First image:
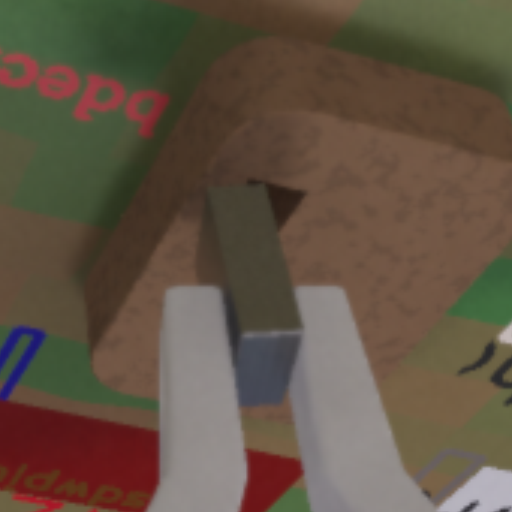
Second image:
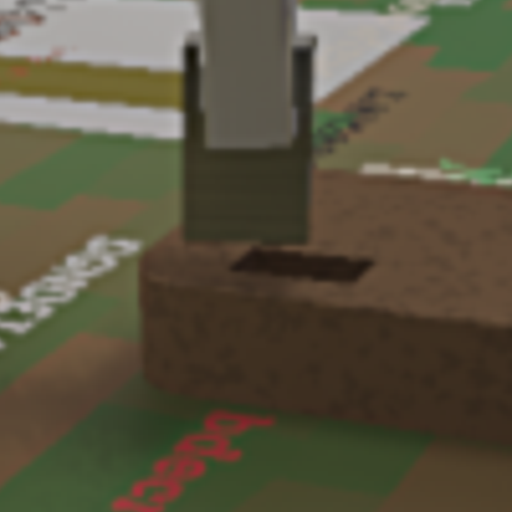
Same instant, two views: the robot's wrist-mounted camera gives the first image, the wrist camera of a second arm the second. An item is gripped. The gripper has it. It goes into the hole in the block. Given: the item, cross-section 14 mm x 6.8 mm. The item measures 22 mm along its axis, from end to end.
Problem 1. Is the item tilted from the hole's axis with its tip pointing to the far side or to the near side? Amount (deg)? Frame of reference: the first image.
2.6 degrees to the near side

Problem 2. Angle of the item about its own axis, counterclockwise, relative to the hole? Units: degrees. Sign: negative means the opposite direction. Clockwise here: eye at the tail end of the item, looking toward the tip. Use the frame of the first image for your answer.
18.7

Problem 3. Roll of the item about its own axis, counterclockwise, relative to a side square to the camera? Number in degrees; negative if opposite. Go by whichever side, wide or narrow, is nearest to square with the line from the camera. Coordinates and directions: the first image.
-16.3

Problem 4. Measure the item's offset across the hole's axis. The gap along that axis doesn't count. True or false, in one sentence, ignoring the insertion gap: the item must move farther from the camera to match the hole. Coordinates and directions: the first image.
True, it must move farther from the camera.

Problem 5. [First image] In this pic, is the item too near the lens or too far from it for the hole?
Too near

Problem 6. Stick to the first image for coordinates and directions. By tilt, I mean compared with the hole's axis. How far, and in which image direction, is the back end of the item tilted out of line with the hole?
2.2° to the right

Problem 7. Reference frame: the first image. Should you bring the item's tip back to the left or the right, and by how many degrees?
The right, 2.2°
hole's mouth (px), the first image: [250, 226]
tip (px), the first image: [227, 223]
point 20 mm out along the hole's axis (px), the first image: [275, 349]
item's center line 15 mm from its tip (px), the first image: [251, 321]
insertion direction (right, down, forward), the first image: [-0.02, -0.75, 0.66]
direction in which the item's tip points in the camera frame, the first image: [-0.07, -0.77, 0.63]
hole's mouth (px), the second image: [301, 265]
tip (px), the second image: [246, 235]
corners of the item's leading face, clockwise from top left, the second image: [186, 224], [310, 228], [308, 246], [181, 243]
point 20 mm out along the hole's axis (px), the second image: [300, 94]
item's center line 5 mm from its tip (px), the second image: [247, 192]
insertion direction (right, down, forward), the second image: [0.06, 0.90, 0.44]
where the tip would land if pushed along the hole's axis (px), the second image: [247, 279]
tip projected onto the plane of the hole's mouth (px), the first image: [222, 193]

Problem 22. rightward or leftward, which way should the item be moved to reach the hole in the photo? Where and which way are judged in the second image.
rightward

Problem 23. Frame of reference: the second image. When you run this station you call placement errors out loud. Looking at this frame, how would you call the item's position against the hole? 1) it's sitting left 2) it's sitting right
1
